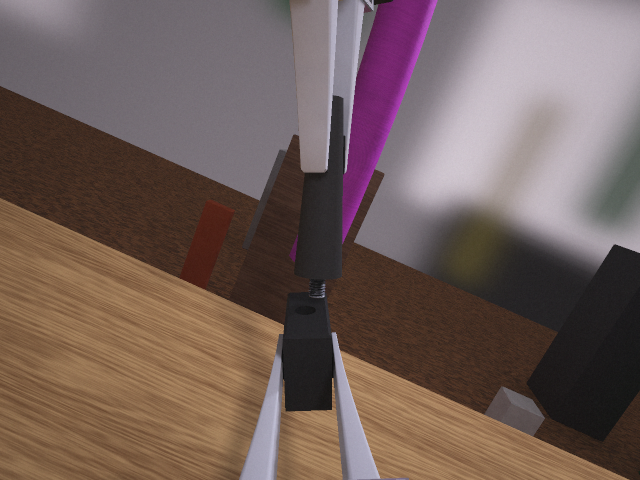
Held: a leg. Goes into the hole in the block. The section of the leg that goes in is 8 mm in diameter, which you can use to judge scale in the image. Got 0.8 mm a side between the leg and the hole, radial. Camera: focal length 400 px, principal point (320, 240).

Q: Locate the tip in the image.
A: (316, 296)
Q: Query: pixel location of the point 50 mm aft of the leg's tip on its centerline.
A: (322, 189)
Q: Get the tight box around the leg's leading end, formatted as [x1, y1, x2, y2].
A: [308, 294, 324, 298]
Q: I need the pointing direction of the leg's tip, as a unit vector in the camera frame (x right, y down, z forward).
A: [-0.06, 0.99, 0.12]
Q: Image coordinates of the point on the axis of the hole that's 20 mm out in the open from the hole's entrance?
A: (304, 268)
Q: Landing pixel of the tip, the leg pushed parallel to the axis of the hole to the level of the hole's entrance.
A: (316, 302)
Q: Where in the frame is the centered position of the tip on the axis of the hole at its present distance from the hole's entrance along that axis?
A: (305, 304)
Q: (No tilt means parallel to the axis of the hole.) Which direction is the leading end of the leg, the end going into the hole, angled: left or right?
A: left
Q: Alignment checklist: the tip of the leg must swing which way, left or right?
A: right
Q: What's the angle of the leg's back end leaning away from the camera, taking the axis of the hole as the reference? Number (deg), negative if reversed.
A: 8
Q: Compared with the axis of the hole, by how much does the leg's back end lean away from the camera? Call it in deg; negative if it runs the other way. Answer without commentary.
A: 8
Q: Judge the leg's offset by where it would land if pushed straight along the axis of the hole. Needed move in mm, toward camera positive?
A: 9 mm
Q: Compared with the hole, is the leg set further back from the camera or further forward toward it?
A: Further back
